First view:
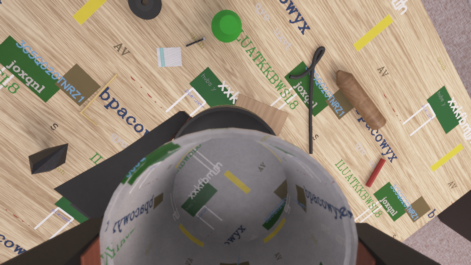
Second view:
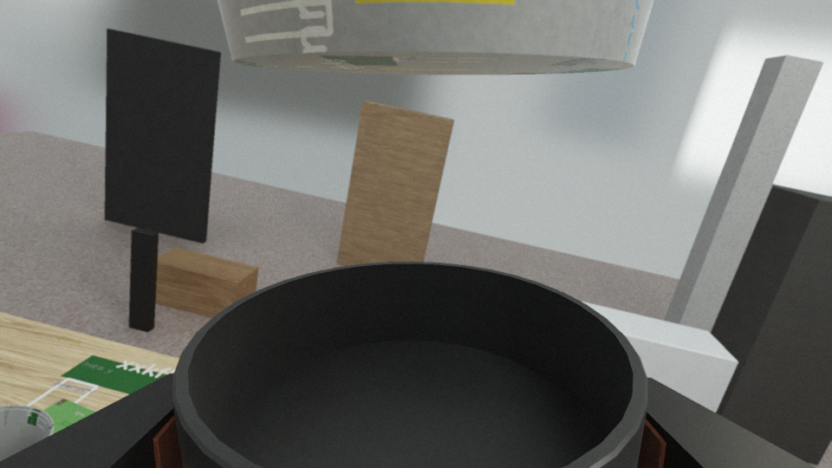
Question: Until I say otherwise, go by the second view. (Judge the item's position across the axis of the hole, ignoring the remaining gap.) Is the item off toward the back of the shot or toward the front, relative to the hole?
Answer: Toward the back
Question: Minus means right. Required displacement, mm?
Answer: 2.3 mm
